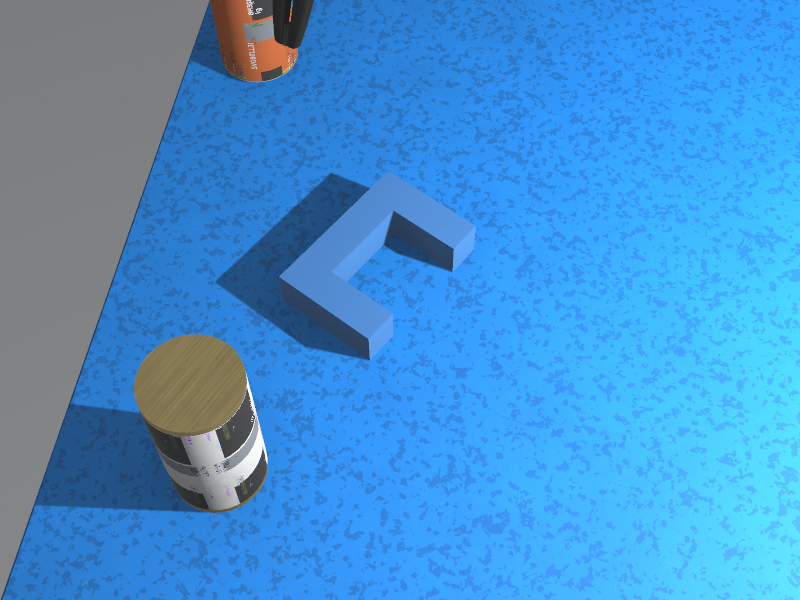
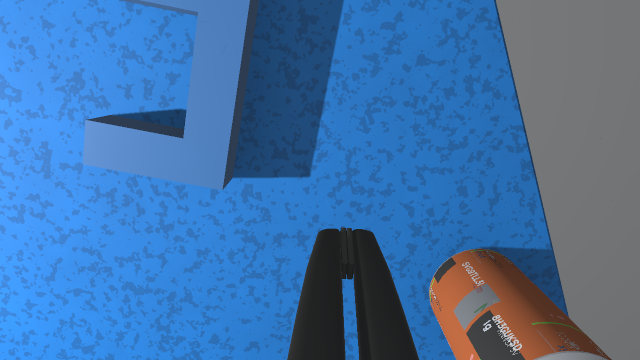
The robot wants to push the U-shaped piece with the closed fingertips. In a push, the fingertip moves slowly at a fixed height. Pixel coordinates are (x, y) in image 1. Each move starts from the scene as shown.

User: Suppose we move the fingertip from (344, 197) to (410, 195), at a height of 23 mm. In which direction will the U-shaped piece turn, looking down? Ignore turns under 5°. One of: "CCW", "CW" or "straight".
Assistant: CW

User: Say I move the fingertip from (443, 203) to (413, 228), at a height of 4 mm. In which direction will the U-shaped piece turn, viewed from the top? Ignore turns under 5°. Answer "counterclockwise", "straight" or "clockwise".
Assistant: straight

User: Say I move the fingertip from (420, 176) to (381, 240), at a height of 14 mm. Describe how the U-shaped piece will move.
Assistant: It slides along with almost no turn.

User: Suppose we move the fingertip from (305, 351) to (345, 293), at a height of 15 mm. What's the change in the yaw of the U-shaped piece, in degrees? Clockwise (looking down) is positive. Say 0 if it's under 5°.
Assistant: 0
